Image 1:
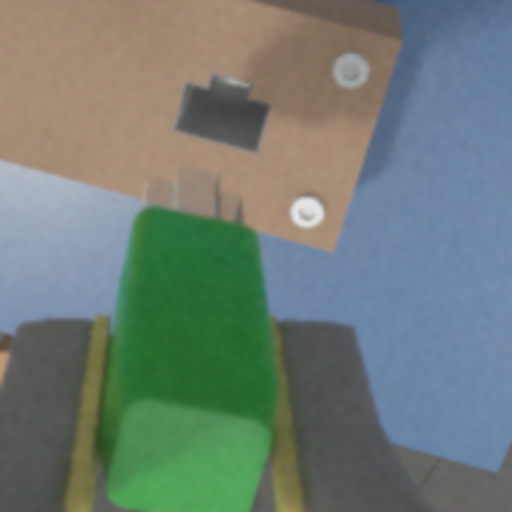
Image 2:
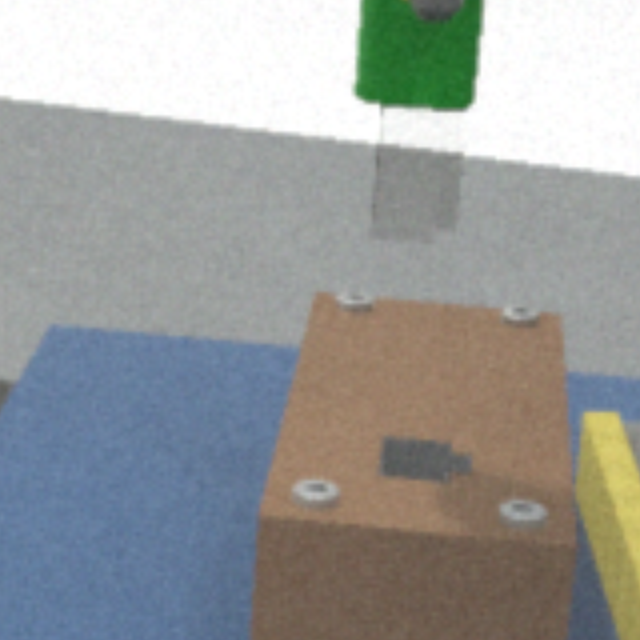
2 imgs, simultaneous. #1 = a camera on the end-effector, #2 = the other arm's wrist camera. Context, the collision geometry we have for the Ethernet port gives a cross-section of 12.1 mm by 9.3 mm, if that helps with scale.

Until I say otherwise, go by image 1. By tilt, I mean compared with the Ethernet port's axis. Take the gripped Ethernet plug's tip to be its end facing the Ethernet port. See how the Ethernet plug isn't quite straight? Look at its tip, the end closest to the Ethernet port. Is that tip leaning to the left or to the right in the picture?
Left
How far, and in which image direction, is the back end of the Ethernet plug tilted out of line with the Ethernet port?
8° to the right
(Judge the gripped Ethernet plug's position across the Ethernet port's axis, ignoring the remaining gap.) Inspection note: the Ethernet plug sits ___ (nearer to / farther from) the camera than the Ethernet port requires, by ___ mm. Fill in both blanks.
Farther from, 3.4 mm
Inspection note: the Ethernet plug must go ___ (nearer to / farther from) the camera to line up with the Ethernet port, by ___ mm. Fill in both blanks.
Nearer to, 3.4 mm
